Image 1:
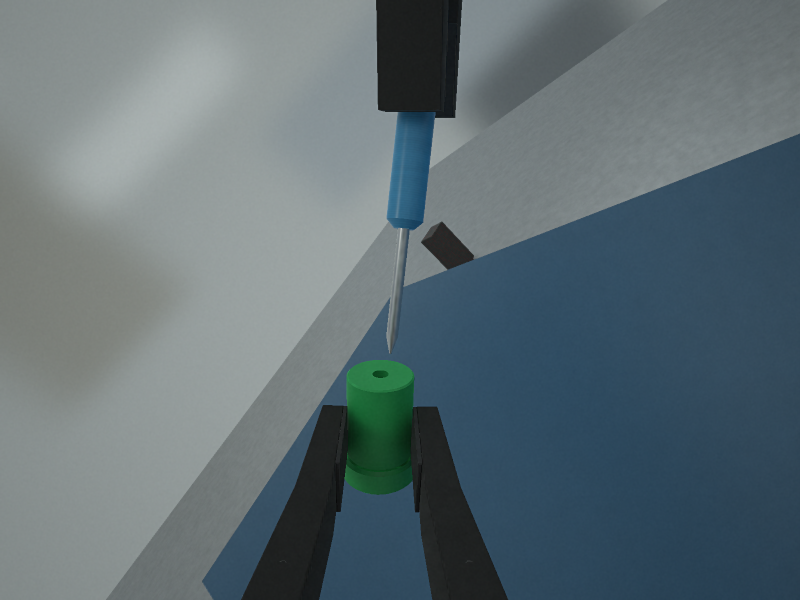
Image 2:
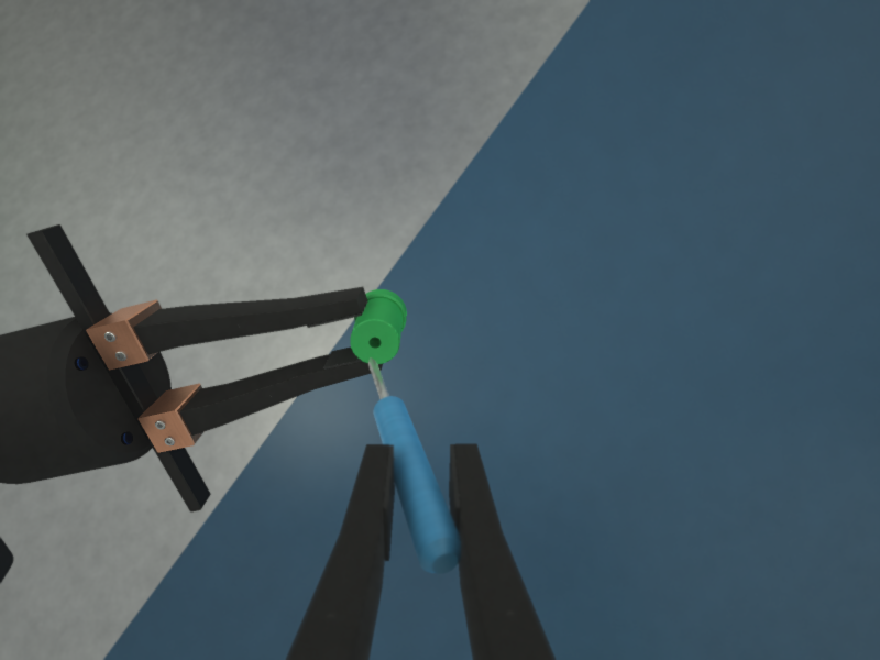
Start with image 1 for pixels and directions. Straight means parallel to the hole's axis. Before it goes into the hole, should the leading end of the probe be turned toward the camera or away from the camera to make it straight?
away
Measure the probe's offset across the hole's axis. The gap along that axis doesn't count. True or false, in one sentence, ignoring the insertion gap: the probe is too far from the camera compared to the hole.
False, it is not too far from the camera.
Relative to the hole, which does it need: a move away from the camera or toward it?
away
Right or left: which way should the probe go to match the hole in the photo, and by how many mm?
Left, 2.4 mm
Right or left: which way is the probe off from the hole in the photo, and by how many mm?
Right, 2.4 mm
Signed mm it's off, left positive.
-2.4 mm
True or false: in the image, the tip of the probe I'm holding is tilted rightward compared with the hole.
False
